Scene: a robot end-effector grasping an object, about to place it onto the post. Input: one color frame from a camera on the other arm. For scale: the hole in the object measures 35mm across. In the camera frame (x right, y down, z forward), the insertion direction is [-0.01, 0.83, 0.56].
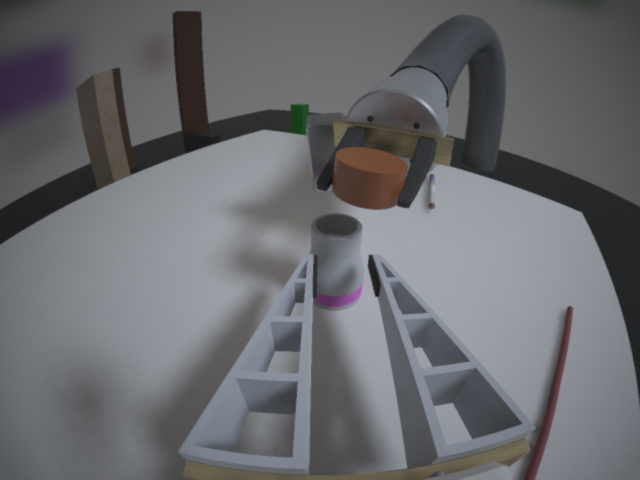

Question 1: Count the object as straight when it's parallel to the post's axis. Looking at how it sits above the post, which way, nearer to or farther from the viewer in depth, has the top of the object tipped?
Toward the viewer

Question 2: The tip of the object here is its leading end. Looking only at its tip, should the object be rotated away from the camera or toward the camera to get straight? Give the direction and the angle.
Toward the camera, 2°

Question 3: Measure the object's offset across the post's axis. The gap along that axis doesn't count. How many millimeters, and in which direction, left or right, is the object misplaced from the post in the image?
16.3 mm, right

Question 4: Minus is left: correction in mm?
-16.3 mm

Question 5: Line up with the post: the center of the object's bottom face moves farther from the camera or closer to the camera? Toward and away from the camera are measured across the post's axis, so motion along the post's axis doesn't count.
Farther

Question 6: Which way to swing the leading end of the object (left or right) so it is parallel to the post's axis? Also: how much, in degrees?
5° right

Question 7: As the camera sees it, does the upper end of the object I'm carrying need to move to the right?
No

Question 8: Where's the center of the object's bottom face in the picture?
[366, 192]

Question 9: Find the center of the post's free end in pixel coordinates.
[336, 225]

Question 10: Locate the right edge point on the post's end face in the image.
[361, 226]

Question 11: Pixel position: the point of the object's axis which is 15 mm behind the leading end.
[370, 168]

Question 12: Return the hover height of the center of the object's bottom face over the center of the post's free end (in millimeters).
27.3

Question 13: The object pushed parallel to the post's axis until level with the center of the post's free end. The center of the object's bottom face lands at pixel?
[362, 232]
